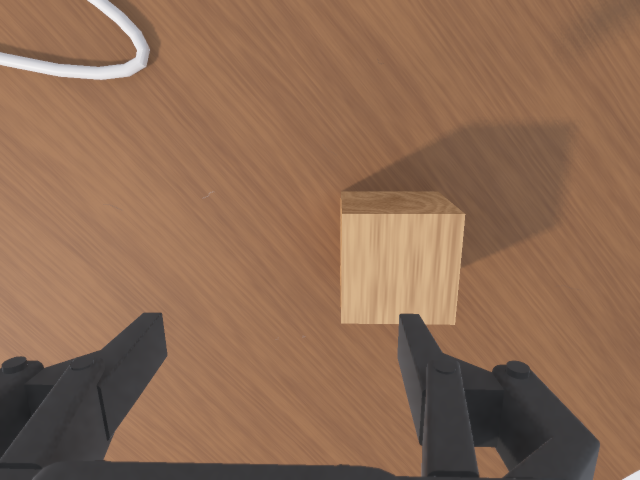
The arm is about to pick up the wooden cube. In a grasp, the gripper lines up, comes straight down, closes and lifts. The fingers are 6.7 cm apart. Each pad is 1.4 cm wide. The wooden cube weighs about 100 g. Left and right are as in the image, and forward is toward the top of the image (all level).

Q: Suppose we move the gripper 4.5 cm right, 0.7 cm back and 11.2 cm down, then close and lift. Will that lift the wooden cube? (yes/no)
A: yes

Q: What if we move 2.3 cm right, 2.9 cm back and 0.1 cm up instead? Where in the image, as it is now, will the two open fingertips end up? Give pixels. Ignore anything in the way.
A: (248, 424) and (471, 427)

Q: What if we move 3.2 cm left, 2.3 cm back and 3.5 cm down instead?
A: (123, 341) and (297, 342)

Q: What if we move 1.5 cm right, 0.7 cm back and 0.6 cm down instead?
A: (221, 346) and (443, 348)

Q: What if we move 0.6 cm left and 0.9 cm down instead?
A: (157, 319) and (374, 320)

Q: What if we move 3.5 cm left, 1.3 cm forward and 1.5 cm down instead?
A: (70, 271) and (280, 272)

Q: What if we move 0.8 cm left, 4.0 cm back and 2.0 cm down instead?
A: (175, 406) and (361, 408)
